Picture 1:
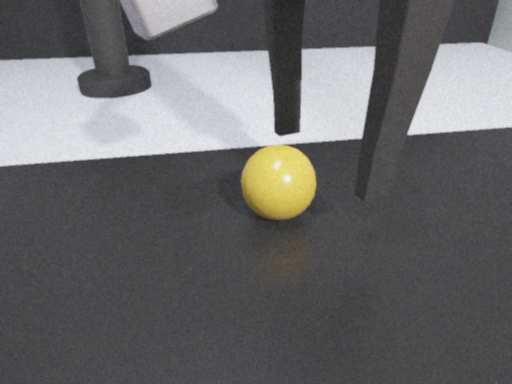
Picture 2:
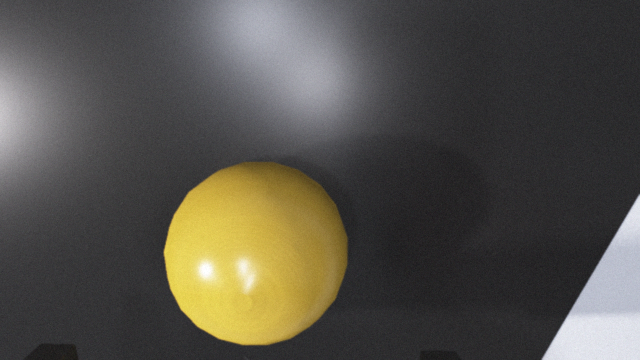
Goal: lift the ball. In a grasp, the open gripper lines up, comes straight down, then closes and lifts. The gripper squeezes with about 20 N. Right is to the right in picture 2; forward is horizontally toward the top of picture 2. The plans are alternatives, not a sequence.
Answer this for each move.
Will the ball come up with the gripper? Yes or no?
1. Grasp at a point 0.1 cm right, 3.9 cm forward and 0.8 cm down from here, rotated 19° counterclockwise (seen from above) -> Yes
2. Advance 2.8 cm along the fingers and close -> No
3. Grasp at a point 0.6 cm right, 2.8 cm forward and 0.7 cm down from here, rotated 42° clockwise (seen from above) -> Yes
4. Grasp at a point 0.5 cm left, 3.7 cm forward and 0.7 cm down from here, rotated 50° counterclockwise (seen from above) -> Yes
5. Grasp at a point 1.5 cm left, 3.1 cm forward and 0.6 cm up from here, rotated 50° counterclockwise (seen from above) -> No
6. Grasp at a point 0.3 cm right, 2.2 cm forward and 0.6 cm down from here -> Yes
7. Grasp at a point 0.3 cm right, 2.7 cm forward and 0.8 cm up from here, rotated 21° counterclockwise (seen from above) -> No
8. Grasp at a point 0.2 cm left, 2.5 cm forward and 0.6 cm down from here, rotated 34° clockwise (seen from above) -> Yes
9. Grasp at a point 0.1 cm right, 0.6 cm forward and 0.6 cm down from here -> No
